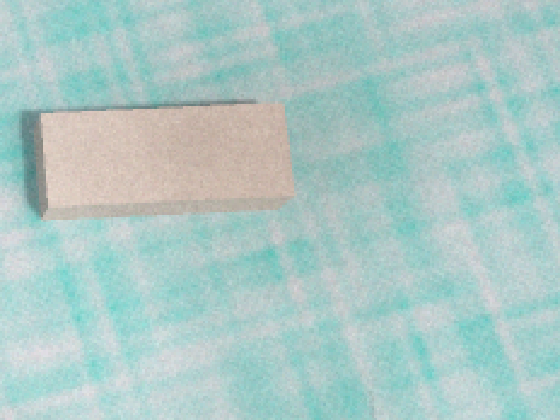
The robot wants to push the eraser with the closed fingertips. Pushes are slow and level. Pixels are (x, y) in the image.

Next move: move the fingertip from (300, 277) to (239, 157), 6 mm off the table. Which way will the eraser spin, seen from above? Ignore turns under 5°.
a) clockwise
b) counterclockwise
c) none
b

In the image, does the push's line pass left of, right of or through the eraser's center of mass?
Right of it

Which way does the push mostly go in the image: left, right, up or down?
up
